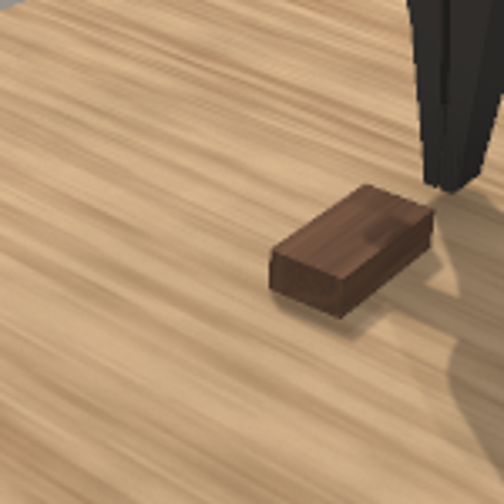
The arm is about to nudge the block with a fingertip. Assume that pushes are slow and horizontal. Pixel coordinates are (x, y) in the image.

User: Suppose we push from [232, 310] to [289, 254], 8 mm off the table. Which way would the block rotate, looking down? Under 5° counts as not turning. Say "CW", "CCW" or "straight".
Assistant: CW
